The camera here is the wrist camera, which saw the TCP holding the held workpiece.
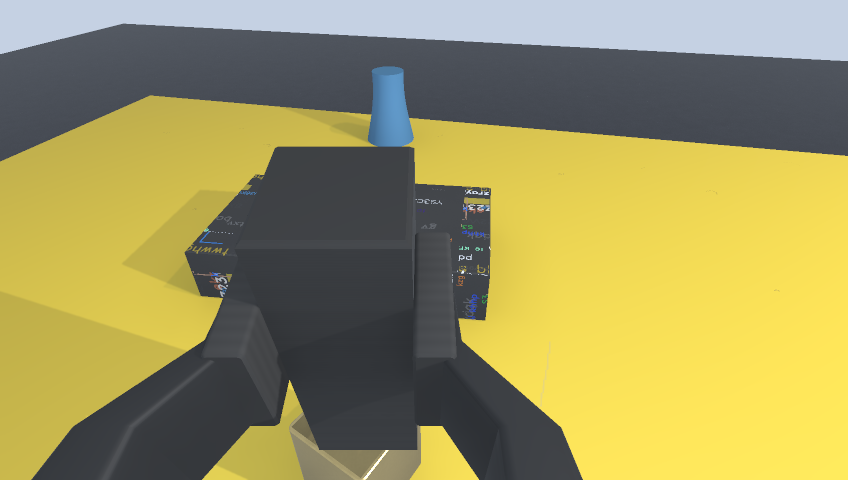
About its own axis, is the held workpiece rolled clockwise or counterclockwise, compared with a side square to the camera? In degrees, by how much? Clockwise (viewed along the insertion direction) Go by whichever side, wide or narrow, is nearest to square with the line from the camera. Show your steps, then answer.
Across its bottom, its midline runs from (330, 404) to (414, 404)
Square to the camera, that would run from (330, 414) to (413, 394)
So it's rolled about 14° clockwise
Answer: clockwise, 14°
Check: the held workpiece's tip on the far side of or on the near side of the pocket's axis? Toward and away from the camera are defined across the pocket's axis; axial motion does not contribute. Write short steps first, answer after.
Bottom at (372, 404), pocket at (355, 416)
Gap along the axis ≈ 10.5 mm
Pushed straight in, it lands at (374, 425)
Its miss has a component of 12.3 px to the near side
Scale that way ≈ 2.83 px/mm
Offset = 12.3 / 2.83 = 4.3 mm
Answer: near side
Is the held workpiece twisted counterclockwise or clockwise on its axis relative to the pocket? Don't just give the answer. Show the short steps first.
Across its bottom, its midline runs from (330, 404) to (414, 404)
Matched to the pocket, that would run from (340, 382) to (406, 428)
So it's rolled about 34° counterclockwise
Answer: counterclockwise
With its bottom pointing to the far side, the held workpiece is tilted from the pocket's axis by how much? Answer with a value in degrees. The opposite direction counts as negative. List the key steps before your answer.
Bottom at (372, 404)
50 mm back along its center line: (354, 301)
If it were straight, that would be at (358, 273)
The difference has a component of 24.1 px to the near side
At about 2.88 px/mm, that's 24.1 / 2.88 = 8.4 mm
Its top leans asin(8.4 / 50) = 10° that way, so its bottom points to the far side
Answer: +10
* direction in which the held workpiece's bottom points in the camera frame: [0.00, 0.71, 0.71]
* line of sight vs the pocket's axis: 35°
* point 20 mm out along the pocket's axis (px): (349, 375)
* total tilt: 10°
